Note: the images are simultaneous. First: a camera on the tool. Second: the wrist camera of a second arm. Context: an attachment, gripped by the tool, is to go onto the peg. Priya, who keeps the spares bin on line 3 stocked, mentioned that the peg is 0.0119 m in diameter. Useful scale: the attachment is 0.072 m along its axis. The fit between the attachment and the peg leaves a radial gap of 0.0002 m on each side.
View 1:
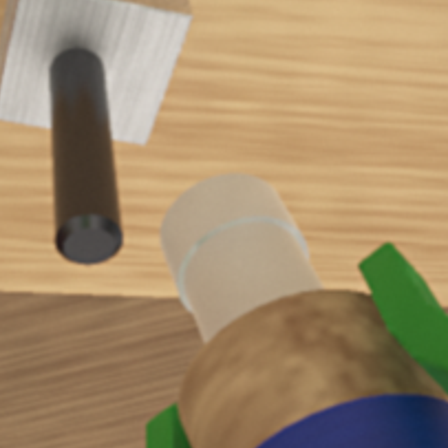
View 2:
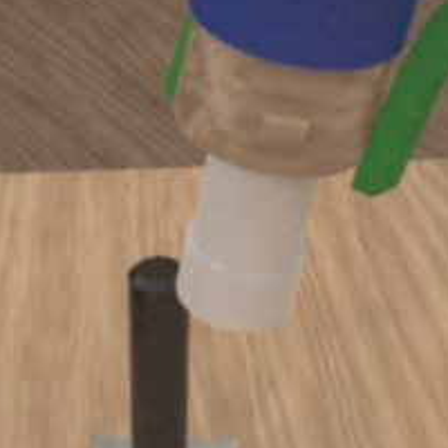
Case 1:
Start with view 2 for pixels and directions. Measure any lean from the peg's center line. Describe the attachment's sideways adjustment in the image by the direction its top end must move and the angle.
Left, 8°
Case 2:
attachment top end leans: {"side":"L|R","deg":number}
{"side":"R","deg":8}
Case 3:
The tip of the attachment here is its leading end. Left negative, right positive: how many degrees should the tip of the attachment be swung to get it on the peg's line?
8°
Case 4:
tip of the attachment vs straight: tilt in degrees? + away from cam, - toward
+5°
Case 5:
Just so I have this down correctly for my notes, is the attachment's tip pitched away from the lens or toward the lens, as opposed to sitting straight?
Away
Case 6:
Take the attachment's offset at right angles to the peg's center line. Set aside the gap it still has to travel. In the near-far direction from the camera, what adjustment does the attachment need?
Move it farther from the camera.
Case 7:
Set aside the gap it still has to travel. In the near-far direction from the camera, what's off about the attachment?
It's too near the camera.
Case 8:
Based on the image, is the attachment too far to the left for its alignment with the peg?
No
